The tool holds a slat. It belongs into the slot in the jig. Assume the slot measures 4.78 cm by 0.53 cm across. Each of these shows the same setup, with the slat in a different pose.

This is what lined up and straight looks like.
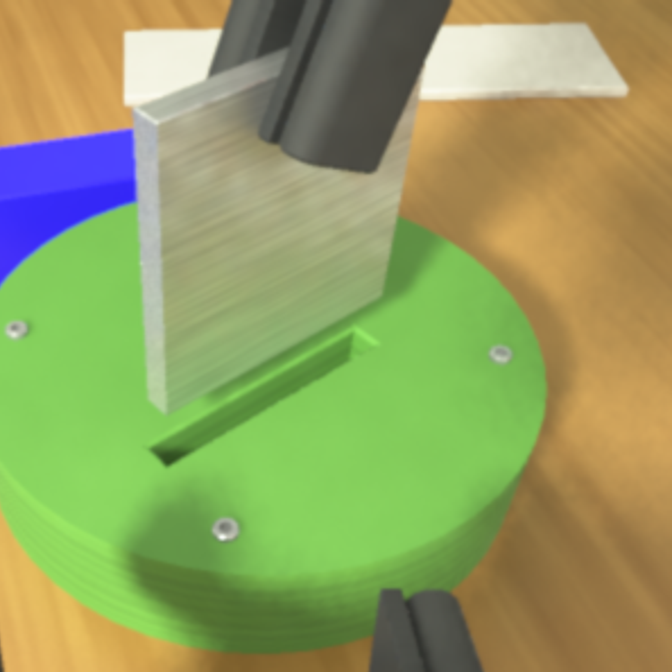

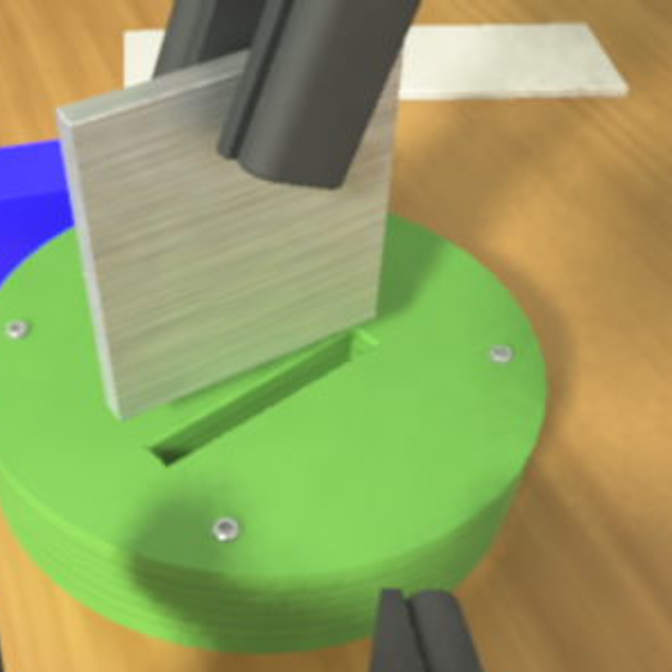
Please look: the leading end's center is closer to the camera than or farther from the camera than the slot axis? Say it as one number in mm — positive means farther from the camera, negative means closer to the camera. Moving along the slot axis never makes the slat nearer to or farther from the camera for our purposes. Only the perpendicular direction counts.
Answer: -5.2

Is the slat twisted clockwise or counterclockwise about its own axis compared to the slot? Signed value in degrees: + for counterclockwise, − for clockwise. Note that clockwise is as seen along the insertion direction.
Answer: -10.0

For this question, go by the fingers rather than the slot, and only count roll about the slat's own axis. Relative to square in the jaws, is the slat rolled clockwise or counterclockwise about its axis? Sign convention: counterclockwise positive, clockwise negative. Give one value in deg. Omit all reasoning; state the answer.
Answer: -10.0

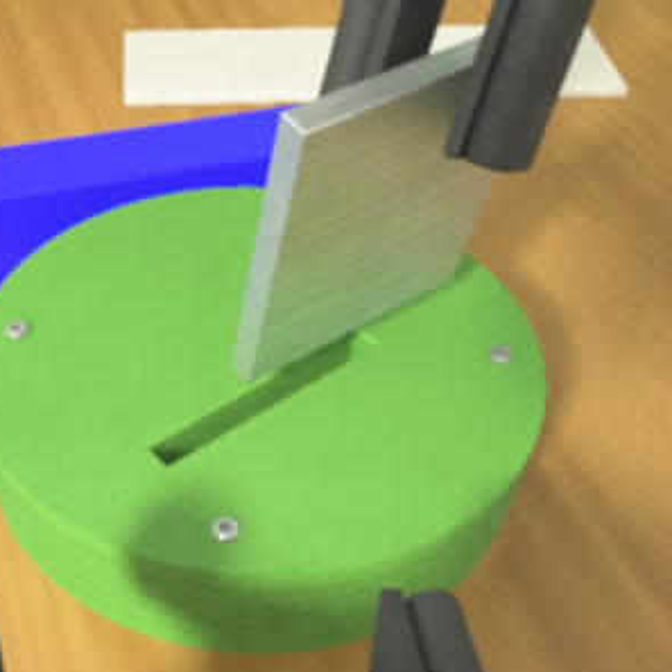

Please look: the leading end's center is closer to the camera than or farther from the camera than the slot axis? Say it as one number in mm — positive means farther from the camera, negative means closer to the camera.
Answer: 11.6

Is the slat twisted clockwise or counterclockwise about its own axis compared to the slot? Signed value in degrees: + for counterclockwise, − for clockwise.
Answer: -2.2

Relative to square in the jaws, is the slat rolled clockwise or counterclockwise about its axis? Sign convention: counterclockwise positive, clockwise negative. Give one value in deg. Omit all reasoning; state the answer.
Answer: -20.7

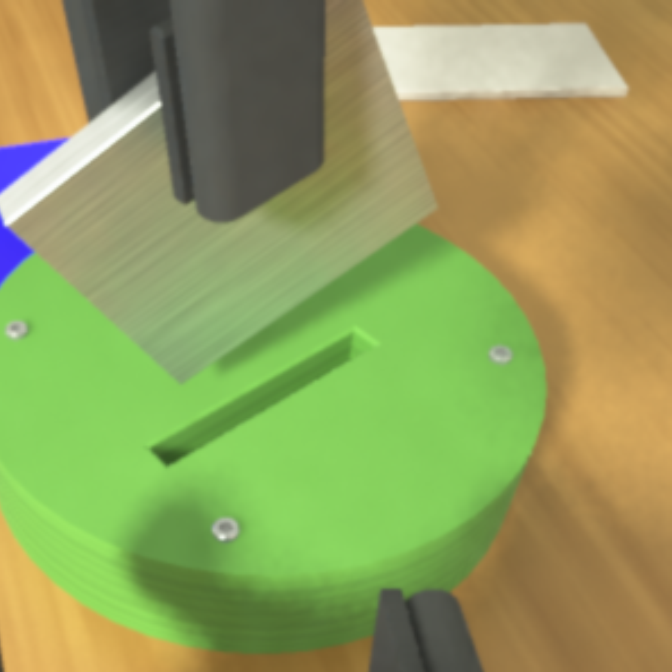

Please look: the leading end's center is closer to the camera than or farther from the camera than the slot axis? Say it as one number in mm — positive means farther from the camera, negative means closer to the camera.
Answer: 0.8

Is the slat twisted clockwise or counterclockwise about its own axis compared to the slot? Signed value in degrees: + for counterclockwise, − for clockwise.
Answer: -18.2

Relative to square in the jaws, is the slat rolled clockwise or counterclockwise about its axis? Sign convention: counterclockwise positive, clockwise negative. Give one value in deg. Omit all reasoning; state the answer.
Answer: -18.2

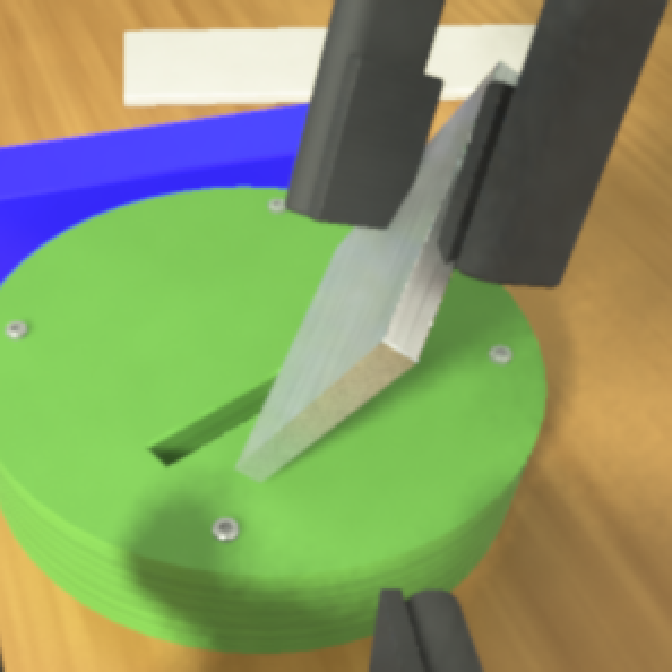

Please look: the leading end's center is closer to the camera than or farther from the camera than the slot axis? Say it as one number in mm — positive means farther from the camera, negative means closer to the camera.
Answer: -0.1

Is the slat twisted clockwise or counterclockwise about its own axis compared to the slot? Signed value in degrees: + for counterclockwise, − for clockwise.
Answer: 30.6

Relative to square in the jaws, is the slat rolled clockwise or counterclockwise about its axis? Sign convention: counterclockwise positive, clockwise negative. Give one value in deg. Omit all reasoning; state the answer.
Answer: 30.9

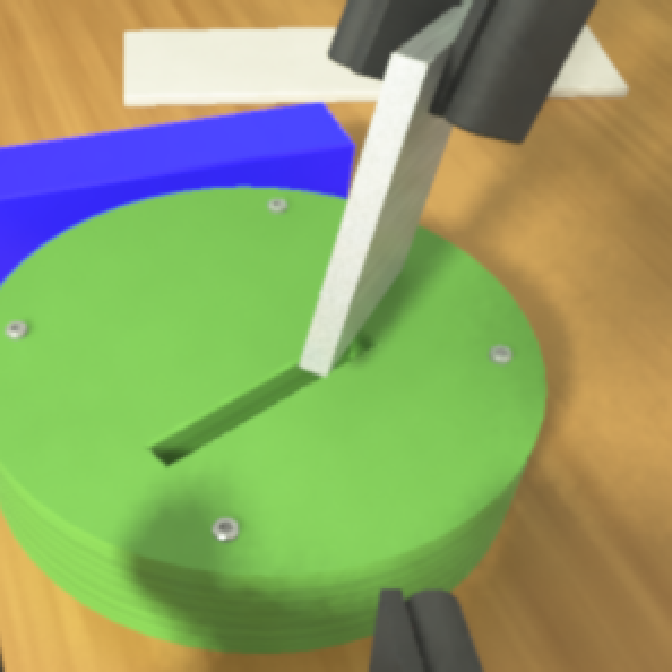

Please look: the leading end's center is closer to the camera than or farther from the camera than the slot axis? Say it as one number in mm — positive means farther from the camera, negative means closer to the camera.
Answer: 15.1

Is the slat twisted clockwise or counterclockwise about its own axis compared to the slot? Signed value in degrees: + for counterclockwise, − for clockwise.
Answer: 25.7

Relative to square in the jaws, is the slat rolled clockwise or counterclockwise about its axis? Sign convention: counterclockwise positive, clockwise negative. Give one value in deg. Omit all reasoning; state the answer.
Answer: 25.7

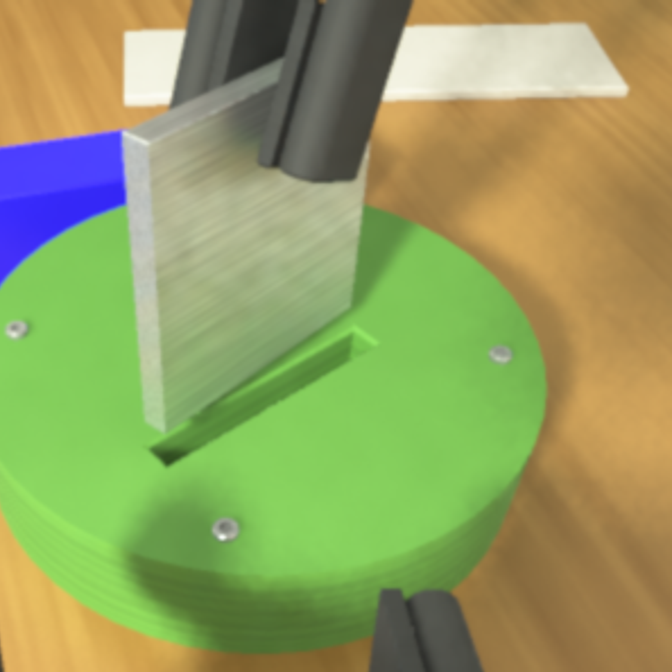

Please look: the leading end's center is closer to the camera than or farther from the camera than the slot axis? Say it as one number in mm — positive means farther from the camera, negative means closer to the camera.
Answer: 1.9

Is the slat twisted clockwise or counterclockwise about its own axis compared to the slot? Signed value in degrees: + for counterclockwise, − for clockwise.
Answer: 7.1

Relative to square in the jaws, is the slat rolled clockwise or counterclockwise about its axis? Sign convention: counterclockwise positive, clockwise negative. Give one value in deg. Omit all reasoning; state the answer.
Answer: -9.7
